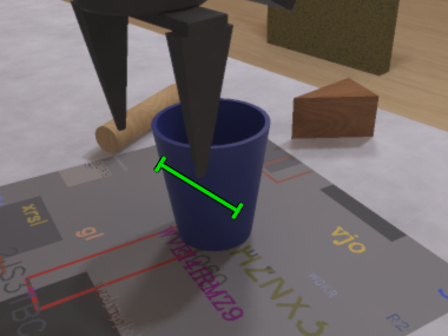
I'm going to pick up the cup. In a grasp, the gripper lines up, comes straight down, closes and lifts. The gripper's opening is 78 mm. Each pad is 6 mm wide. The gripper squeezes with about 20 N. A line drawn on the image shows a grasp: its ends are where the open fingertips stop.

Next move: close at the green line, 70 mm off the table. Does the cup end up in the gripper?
No
